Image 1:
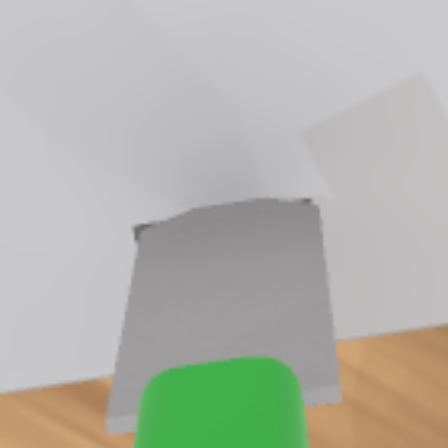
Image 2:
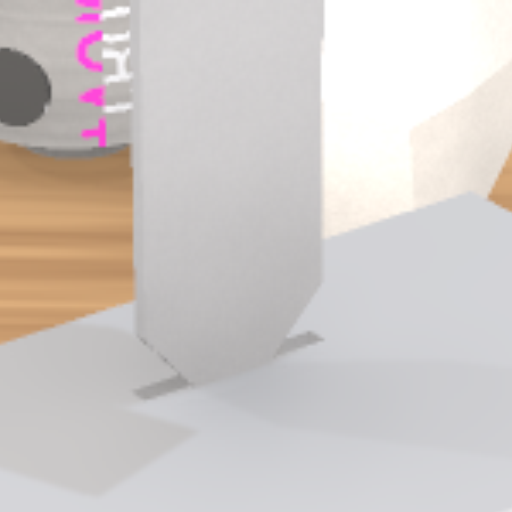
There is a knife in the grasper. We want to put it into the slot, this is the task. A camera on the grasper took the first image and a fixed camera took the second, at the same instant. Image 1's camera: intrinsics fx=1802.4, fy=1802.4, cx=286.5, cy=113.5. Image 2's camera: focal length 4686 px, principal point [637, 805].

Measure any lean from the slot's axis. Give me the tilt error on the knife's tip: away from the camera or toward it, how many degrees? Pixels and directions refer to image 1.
Away from the camera, 1.5°

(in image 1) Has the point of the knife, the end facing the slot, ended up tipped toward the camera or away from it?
Away from it

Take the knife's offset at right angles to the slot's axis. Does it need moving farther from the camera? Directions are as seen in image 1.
Yes.

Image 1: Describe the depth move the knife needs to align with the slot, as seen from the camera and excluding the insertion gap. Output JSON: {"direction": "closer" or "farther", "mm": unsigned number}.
{"direction": "farther", "mm": 2}

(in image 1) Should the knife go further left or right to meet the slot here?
left

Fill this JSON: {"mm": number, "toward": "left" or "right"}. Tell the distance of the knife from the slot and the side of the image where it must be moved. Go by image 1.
{"mm": 1, "toward": "left"}
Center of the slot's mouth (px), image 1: [223, 221]
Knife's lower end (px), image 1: [231, 205]
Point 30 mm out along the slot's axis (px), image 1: [220, 305]
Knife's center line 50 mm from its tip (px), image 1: [226, 345]
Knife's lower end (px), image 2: [229, 374]
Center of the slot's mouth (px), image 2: [228, 365]
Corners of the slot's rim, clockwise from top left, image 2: [130, 391], [310, 330], [325, 339], [145, 400]
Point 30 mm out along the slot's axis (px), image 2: [222, 112]
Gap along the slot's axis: 0 mm
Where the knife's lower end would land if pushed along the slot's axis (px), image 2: [229, 375]
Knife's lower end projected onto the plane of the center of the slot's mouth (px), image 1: [231, 205]
